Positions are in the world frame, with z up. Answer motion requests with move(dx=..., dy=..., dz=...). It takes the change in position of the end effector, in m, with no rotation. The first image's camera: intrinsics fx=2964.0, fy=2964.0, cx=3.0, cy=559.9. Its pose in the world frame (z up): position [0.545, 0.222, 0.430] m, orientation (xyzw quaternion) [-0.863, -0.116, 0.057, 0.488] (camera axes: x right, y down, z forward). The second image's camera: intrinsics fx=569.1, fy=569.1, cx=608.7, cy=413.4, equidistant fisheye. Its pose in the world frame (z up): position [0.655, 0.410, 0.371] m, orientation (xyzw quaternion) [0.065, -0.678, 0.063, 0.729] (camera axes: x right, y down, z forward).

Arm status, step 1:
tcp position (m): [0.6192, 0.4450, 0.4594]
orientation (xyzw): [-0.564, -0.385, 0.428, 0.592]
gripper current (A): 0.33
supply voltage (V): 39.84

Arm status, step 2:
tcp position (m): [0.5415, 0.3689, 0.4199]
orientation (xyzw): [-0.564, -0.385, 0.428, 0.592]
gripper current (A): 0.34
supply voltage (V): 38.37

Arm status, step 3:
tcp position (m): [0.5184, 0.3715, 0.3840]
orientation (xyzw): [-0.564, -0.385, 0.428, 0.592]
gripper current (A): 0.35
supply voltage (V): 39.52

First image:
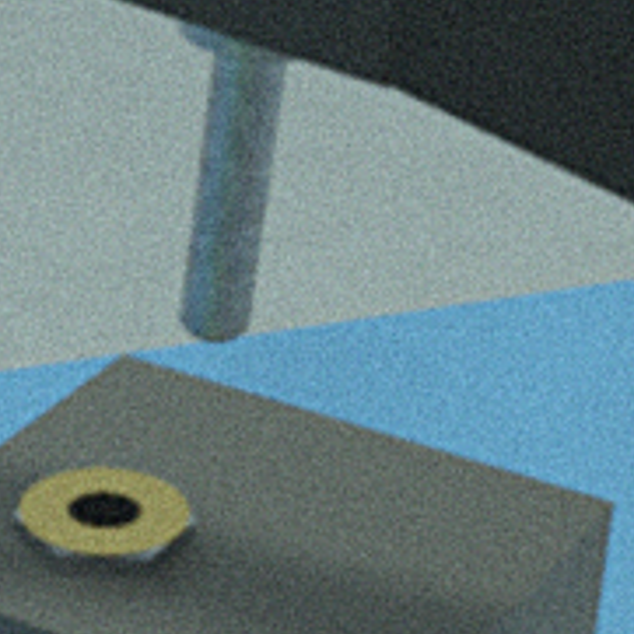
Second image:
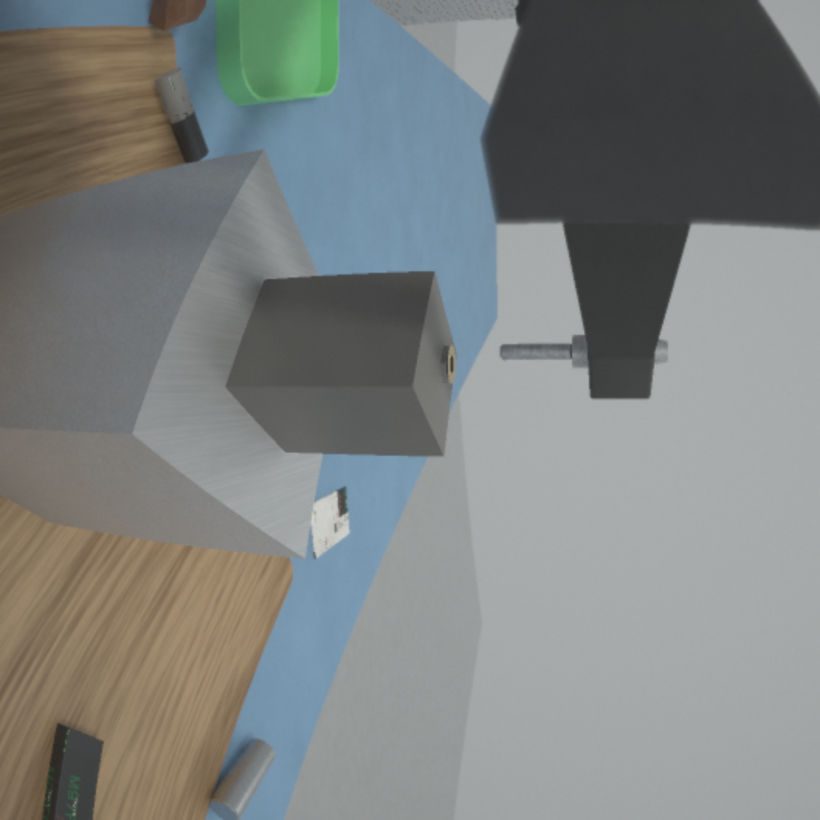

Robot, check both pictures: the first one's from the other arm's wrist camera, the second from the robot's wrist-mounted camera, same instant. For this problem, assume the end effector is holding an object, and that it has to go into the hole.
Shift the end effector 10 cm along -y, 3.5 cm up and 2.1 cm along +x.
move(dx=0.0210, dy=-0.1000, dz=0.0350)

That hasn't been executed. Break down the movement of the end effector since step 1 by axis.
[-0.1008, -0.0735, -0.0754]

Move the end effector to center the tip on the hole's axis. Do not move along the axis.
move(dx=-0.0062, dy=0.0015, dz=0.0000)
